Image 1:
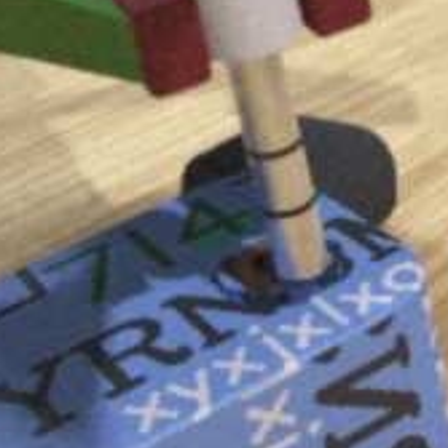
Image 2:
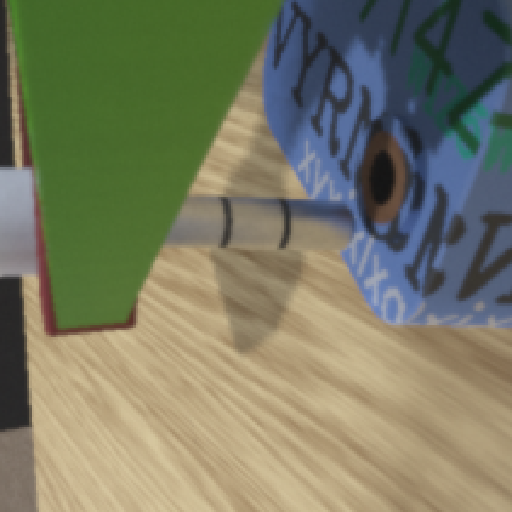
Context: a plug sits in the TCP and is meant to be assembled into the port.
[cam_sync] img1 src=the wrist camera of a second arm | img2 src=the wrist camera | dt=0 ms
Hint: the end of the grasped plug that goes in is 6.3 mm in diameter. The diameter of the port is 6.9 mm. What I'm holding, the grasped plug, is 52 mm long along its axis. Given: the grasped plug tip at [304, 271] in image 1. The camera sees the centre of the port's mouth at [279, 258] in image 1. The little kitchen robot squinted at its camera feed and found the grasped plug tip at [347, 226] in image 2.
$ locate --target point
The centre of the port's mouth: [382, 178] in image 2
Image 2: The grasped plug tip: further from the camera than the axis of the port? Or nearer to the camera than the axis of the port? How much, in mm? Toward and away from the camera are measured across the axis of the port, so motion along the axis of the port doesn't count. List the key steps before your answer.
Image 2: tip at [347, 226], port at [382, 178]
Image 1: tip at [304, 271], port at [279, 258]
Let g be the gap along the axis, d the offset away from image 2's camera, and s the offset downward in image 2
s ≈ 6.3 mm
In image 2 it looks 4.1 mm out along the axis: 0.89 g + 0.46 d - 0.01 s = 4.1
In image 1 it looks -2.1 mm out along the axis: 0.87 g - 0.42 d - 0.28 s = -2.1
Solving: g = 2.1 mm, d = 5.1 mm
So: 5.1 mm further
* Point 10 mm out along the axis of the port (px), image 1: [262, 187]
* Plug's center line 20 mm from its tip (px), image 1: [267, 119]
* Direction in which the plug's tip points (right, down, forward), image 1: [0.22, 0.93, 0.29]
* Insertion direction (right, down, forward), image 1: [0.22, 0.93, 0.29]
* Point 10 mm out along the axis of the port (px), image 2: [307, 172]
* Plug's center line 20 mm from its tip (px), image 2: [196, 221]
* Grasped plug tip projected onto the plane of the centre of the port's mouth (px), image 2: [362, 227]
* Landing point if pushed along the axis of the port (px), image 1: [307, 286]
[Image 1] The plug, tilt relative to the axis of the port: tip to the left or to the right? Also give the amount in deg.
0°
